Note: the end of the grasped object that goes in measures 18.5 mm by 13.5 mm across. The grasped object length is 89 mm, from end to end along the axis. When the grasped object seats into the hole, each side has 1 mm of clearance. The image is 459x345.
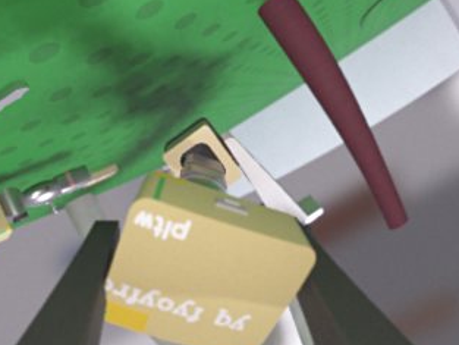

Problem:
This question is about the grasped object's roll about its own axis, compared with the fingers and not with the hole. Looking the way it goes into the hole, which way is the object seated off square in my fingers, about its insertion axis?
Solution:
Clockwise

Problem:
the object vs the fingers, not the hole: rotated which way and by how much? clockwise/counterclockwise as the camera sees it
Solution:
clockwise, 19°

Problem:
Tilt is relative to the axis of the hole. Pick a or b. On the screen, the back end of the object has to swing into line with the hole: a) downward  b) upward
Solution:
b

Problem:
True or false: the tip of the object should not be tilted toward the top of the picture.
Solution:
True

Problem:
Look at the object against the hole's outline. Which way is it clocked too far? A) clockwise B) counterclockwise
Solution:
B
